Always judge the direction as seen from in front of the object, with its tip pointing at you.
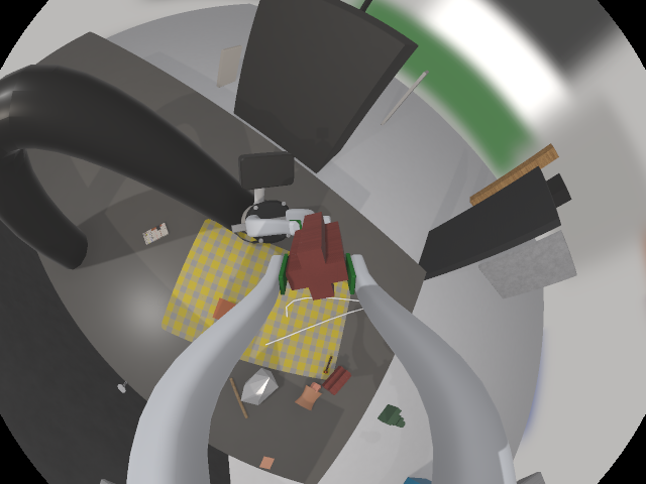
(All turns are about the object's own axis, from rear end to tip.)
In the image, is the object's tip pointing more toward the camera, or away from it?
away

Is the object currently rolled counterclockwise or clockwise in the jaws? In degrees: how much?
clockwise, 14°
